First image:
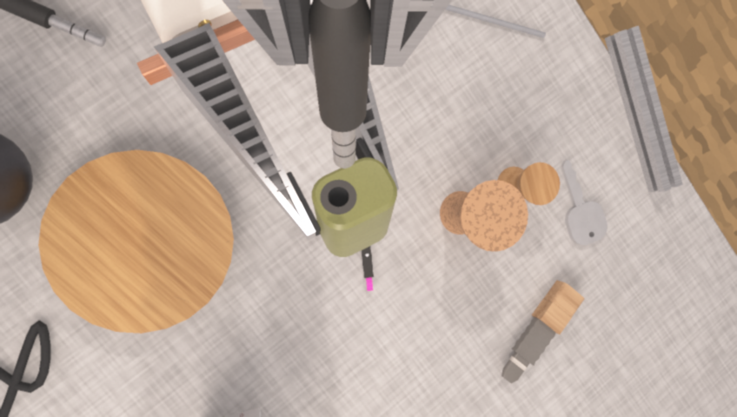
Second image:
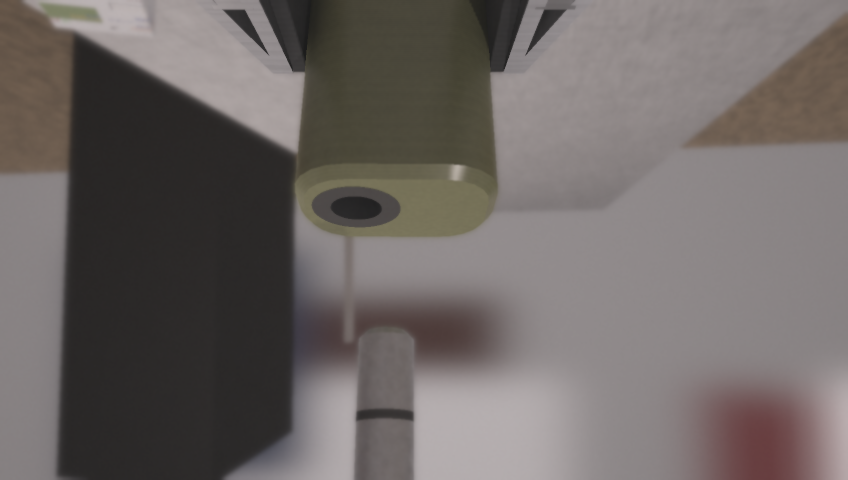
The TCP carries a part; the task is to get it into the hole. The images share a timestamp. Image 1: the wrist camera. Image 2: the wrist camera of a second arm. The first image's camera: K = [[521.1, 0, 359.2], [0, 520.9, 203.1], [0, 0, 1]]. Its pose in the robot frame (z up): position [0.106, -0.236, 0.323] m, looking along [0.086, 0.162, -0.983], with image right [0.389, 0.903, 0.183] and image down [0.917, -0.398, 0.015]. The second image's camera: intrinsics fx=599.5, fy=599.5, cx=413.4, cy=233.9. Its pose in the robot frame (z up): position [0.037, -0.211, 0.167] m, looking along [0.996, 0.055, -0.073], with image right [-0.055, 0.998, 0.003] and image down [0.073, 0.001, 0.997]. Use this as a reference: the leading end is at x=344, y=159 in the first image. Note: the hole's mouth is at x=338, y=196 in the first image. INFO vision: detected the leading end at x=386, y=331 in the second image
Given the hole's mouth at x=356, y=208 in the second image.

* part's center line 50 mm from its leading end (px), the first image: x=341, y=63
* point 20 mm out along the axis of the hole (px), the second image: x=350, y=358
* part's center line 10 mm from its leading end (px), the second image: x=384, y=422
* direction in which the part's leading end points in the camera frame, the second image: [0.00, -0.91, 0.42]
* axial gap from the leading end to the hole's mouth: 17.9 mm
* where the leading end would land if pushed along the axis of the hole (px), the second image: x=388, y=193
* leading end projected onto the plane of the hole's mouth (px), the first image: x=345, y=180

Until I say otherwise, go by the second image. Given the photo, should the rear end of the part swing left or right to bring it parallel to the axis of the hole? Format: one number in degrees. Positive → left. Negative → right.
0

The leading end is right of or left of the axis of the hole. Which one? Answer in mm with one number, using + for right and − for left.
4.1

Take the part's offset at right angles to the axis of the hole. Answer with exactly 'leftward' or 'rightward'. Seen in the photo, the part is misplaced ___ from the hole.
rightward

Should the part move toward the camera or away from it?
away

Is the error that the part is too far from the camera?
No

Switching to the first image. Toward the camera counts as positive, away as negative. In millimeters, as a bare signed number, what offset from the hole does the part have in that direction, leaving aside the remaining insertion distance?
-5.5

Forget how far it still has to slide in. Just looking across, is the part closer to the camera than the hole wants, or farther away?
farther away
